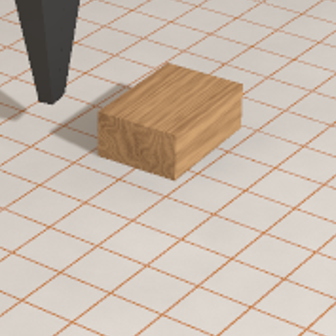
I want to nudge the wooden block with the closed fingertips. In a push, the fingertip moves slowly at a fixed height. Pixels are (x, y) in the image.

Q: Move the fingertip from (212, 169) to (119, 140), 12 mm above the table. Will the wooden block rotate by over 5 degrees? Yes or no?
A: Yes
